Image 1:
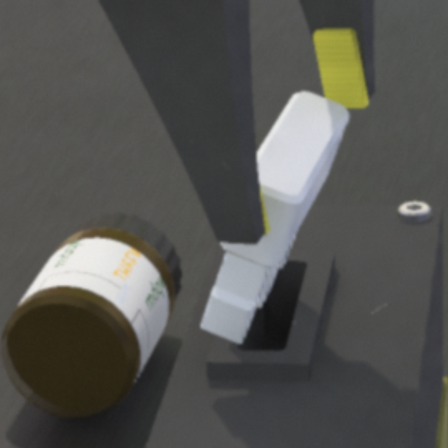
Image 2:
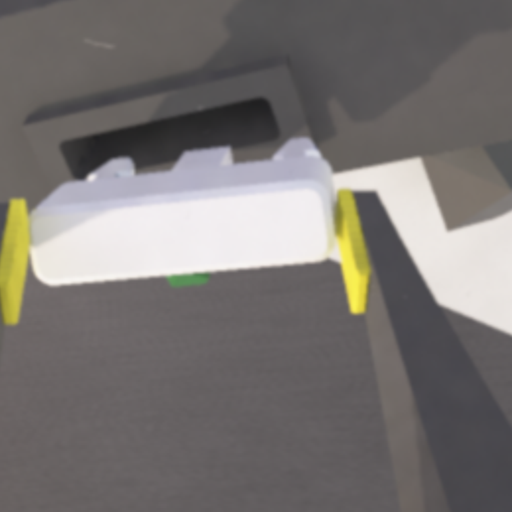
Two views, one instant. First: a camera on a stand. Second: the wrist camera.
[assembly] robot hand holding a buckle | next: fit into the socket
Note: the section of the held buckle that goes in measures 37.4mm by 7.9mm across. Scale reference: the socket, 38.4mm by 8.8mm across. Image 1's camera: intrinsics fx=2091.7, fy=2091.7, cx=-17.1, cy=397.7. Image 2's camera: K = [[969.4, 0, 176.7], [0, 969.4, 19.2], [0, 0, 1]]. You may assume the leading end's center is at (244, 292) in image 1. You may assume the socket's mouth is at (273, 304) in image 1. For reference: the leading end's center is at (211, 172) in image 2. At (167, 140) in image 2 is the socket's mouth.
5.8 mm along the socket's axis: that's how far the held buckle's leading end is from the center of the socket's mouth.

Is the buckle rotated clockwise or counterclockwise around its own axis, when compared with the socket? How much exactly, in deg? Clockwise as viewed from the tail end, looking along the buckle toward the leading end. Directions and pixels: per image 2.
7° clockwise
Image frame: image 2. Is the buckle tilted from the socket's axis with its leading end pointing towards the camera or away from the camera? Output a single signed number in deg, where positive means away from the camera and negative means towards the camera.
20
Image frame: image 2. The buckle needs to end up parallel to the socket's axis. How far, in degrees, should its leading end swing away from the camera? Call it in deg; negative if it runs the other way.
-20
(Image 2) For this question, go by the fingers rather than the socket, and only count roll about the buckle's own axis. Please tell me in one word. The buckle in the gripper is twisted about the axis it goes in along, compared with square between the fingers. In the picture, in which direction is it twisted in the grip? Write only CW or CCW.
CCW
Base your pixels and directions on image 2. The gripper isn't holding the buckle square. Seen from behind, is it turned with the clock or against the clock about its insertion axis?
It's turned against the clock.
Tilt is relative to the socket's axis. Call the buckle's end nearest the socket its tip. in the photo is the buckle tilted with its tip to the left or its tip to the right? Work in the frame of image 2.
right
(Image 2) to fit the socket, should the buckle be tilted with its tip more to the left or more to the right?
left
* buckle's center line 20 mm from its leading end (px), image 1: (277, 201)
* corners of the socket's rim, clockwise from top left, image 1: (262, 260), (308, 261), (285, 351), (235, 350)
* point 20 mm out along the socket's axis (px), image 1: (269, 205)
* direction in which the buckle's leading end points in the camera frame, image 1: [-0.22, 0.78, 0.58]
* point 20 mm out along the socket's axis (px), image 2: (147, 214)
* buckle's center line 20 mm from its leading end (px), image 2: (191, 208)
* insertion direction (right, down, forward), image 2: [0.14, -0.45, 0.88]
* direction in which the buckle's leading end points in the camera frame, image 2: [0.18, -0.11, 0.98]
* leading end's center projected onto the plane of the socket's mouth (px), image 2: (215, 152)
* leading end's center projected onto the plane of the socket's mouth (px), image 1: (245, 321)
